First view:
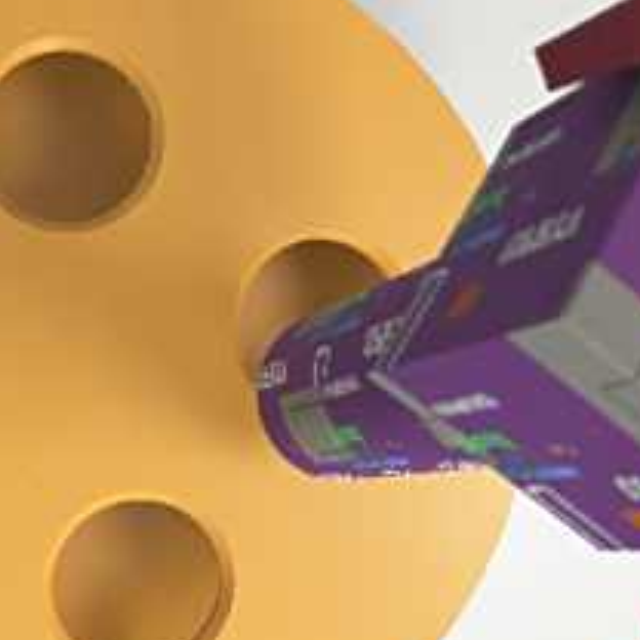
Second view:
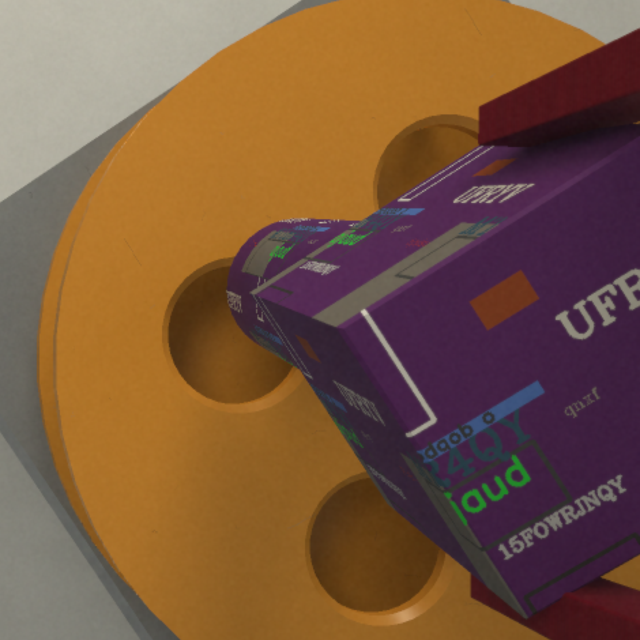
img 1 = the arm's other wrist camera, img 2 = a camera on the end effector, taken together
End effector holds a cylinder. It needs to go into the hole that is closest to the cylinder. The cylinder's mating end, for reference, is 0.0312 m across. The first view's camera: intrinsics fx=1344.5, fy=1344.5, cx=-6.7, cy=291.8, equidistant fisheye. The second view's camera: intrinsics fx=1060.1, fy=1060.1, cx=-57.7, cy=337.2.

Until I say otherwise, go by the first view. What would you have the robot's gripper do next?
Swing the cylinder's rear end 10 degrees down in the image and 2 degrees toward the camera, pivoting on its tip. Move the cylinder 13.0 mm up in the image. Then slide it straight in.
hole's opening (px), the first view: [325, 324]
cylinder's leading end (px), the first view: [337, 395]
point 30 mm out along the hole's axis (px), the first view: [373, 328]
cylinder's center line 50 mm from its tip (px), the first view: [453, 365]
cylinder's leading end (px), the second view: [296, 287]
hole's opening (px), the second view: [239, 335]
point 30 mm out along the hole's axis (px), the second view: [283, 334]
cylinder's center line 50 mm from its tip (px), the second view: [365, 308]
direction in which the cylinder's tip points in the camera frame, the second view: [0.08, -0.12, 0.99]
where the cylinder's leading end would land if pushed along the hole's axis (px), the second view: [268, 290]
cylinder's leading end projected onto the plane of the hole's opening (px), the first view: [310, 388]
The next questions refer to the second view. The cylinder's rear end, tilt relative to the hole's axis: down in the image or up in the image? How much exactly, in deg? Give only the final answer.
down, 7 degrees
